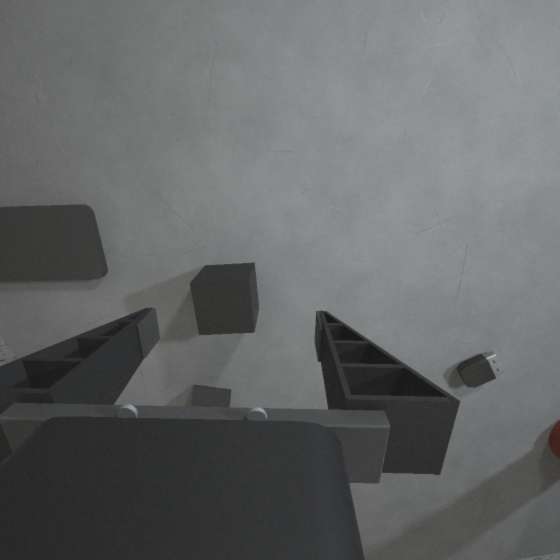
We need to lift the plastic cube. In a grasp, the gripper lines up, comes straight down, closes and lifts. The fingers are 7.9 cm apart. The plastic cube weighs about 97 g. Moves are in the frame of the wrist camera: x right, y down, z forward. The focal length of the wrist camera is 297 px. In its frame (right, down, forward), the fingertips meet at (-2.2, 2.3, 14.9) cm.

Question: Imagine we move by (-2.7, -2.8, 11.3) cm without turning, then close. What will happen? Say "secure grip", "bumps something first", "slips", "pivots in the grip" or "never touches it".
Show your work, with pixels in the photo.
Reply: Open fingertips: (180, 272) and (269, 273)
Their height above the table: 2.0 cm
Way in: clear.
The fingers overlap it by 2.7 cm from their tips.
Width at the pads: 4.7 cm
Once gripped, the pads press on it head-on.
Weight: about 97 g
Center of mass: (228, 297), 2.1 cm horizontally from the middle of where it's gripped
The pads can hold that.
Answer: secure grip
